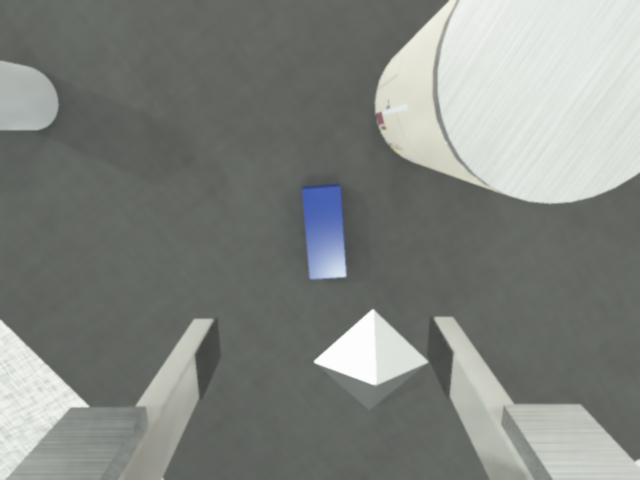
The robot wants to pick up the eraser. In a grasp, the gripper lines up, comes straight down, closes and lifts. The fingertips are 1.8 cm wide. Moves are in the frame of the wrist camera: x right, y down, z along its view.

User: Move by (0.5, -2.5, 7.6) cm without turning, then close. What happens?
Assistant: It's held firmly, and lifts cleanly.

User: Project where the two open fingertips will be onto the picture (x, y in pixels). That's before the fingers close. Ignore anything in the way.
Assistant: (260, 262) and (401, 261)

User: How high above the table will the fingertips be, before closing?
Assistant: 0.8 cm
